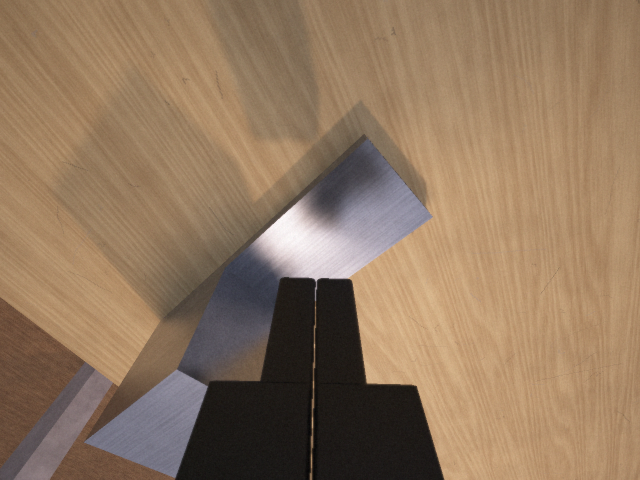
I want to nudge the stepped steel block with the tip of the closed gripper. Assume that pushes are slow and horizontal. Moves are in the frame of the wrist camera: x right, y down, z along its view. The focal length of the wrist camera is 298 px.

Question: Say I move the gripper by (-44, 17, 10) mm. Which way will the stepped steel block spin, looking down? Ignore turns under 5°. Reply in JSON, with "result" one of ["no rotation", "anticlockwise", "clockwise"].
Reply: {"result": "anticlockwise"}

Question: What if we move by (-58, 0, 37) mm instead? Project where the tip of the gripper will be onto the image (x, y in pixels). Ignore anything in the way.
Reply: (199, 280)

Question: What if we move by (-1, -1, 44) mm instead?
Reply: (315, 277)
